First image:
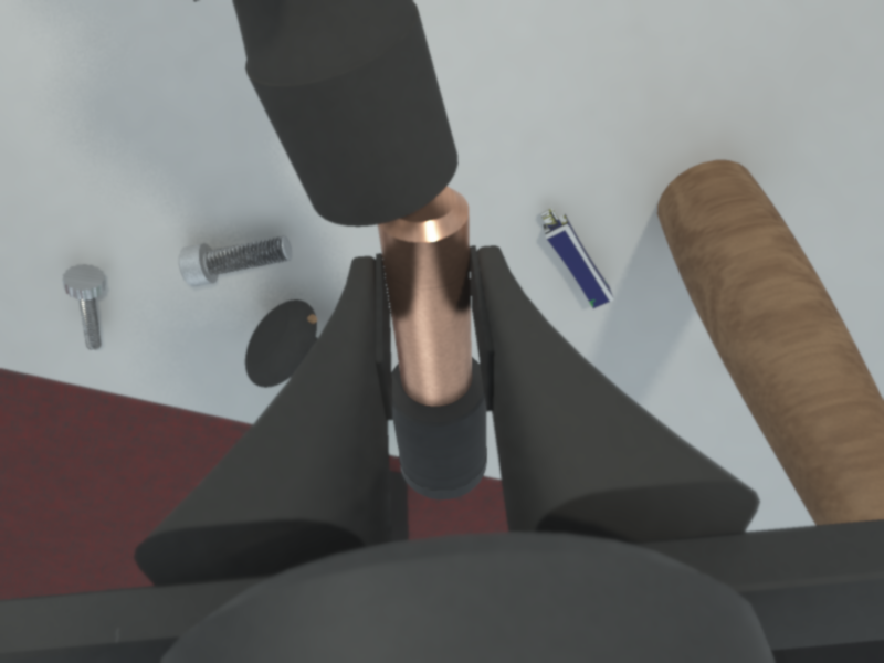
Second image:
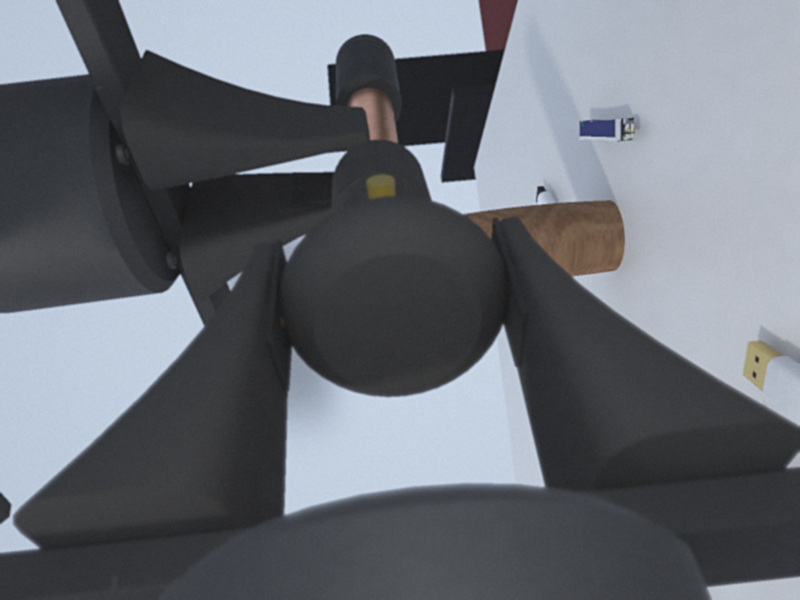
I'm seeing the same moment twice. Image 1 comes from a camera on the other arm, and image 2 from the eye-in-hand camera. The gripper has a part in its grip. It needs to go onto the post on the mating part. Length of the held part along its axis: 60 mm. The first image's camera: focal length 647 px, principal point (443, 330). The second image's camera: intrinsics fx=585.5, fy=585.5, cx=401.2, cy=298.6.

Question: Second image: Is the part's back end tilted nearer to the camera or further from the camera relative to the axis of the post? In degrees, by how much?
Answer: 12° nearer

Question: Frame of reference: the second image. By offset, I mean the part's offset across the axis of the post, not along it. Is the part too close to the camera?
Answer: Yes.

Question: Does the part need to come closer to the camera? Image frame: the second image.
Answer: No.

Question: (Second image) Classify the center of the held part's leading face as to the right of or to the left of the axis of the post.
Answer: right
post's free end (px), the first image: (421, 200)
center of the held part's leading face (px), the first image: (384, 177)
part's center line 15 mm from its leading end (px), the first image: (348, 83)
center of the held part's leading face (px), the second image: (378, 184)
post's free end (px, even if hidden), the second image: (376, 191)
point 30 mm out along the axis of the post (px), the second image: (383, 269)
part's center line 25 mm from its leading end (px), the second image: (385, 230)
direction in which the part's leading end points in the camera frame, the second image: [-0.09, -0.55, 0.83]
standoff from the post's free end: 0.0043 m
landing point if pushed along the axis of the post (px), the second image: (377, 174)
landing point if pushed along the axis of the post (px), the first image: (387, 200)
